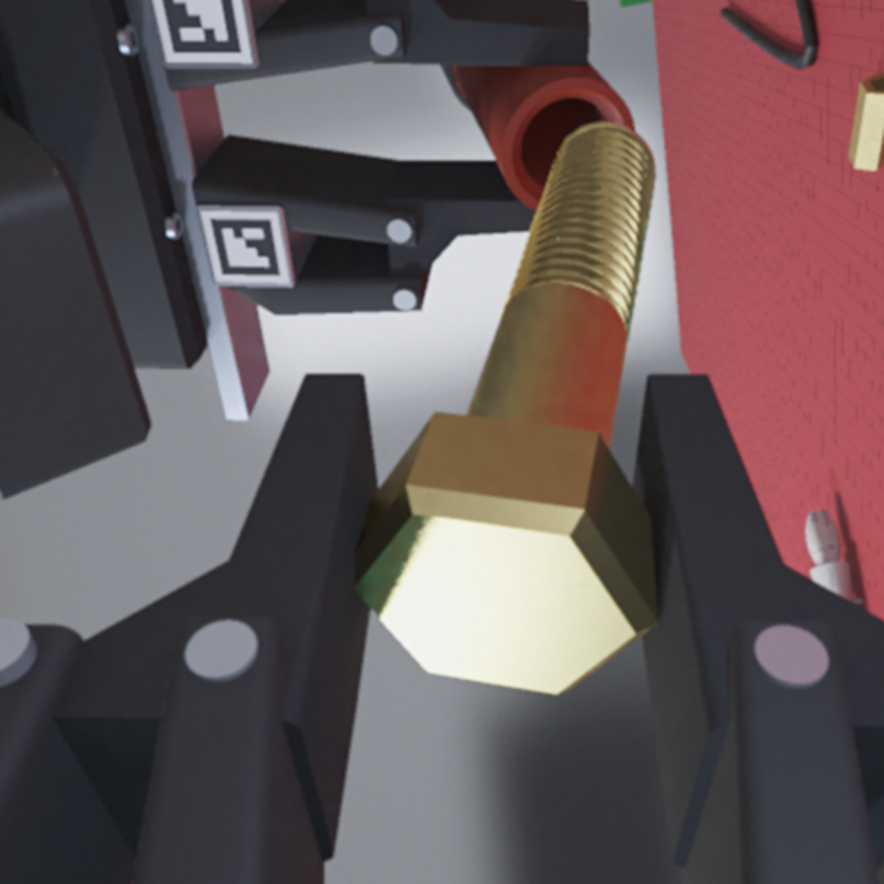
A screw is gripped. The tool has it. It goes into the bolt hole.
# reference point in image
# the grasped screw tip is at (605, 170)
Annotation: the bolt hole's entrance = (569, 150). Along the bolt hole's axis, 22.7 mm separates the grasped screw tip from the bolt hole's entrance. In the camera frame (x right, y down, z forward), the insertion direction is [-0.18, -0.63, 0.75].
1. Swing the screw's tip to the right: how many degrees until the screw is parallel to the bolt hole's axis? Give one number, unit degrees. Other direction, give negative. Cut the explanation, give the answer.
-22

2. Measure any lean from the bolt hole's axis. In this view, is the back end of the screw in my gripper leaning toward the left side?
Yes

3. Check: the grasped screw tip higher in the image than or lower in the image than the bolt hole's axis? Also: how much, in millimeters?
Higher, 5 mm

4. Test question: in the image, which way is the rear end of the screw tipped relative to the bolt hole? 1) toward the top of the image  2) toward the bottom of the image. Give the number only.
2

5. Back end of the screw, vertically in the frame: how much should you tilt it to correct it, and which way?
4°, up

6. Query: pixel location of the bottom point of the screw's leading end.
(601, 213)

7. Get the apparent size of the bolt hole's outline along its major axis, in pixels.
99 px

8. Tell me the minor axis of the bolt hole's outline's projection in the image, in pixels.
86 px

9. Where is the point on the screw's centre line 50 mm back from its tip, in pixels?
(555, 361)

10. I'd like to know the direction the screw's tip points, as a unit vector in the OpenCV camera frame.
[0.21, -0.68, 0.70]

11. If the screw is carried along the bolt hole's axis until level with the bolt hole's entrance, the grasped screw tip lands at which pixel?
(568, 120)
